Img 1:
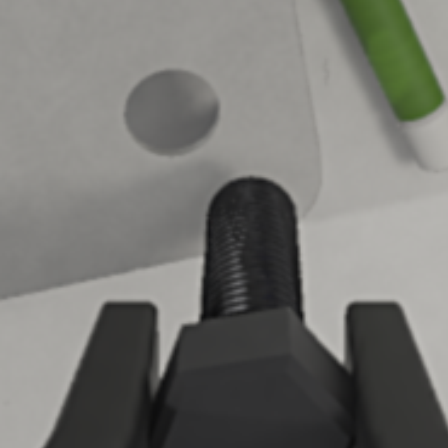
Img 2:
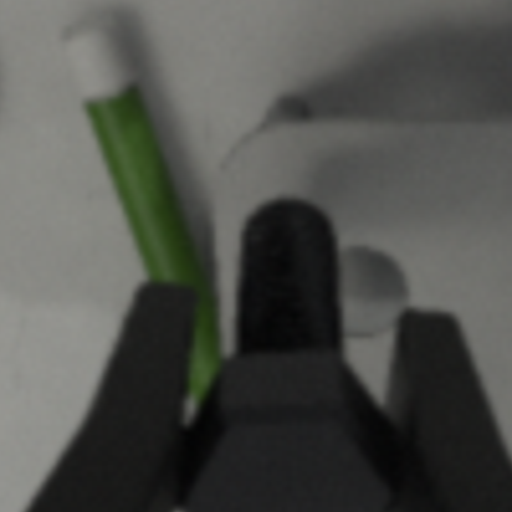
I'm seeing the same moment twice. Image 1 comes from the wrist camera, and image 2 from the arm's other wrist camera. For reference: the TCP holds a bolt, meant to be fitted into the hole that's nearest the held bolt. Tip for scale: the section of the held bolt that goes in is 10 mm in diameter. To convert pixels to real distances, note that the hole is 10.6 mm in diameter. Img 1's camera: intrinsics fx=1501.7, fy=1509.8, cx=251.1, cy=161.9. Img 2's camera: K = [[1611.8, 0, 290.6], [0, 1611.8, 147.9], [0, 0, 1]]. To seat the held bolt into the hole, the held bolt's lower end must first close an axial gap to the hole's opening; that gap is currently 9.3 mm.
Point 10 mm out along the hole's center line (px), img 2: [352, 327]
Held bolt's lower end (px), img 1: [251, 216]
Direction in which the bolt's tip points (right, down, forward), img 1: [0.00, -0.38, 0.92]
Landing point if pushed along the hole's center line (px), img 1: [241, 174]
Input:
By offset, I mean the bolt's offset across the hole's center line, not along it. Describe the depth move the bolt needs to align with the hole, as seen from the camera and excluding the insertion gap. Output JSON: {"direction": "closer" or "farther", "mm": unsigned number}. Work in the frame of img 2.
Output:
{"direction": "farther", "mm": 7.1}
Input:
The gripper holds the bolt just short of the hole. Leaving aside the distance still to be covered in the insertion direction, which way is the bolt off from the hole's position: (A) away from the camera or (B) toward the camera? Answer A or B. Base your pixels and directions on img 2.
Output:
B
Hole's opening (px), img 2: [359, 292]
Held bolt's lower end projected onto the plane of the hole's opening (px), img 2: [298, 211]
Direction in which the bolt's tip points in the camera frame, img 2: [0.00, -0.38, 0.92]
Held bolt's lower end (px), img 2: [288, 239]
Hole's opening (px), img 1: [172, 113]
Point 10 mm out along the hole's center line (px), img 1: [180, 156]
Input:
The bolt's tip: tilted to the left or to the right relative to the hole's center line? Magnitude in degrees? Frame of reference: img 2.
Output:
Left, 8°
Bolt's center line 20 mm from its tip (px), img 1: [251, 304]
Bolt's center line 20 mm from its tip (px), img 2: [288, 337]
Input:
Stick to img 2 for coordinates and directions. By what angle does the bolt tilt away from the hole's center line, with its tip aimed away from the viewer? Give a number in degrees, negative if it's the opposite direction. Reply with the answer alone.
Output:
-5
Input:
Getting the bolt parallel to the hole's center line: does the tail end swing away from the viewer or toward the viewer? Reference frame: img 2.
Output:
Toward
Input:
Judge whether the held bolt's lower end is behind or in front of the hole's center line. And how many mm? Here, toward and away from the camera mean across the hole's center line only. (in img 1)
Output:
Behind, 9.3 mm
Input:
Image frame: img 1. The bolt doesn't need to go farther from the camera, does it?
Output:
No, it doesn't.
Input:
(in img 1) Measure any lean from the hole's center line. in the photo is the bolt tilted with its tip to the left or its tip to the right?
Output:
right
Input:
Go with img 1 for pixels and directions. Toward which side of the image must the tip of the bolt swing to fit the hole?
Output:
Left
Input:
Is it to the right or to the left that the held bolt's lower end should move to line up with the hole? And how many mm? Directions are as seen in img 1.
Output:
Left, 6.0 mm
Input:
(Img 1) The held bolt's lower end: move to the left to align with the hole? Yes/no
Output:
Yes
